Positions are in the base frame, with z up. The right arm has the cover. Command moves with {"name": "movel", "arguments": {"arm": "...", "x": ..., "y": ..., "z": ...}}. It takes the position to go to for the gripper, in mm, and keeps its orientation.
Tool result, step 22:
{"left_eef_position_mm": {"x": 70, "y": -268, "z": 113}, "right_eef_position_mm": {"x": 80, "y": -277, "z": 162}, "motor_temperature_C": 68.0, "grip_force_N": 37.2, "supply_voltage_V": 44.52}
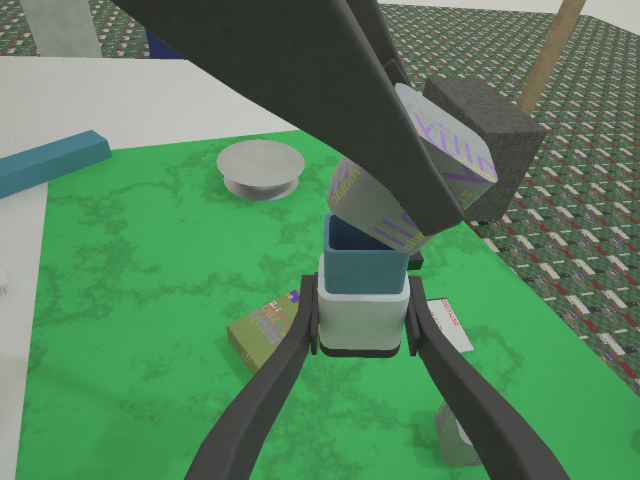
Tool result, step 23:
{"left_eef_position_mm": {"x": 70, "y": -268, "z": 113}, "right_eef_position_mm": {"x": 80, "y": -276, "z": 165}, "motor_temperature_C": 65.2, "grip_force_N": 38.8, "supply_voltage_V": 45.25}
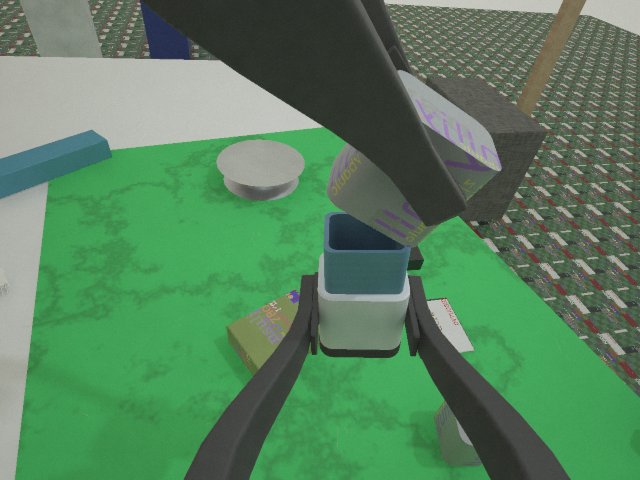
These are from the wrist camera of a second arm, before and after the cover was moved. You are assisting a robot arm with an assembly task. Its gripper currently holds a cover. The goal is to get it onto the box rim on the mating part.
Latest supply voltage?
45.25 V

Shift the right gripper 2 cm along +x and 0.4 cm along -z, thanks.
{"name": "movel", "arguments": {"arm": "right", "x": 100, "y": -276, "z": 161}}
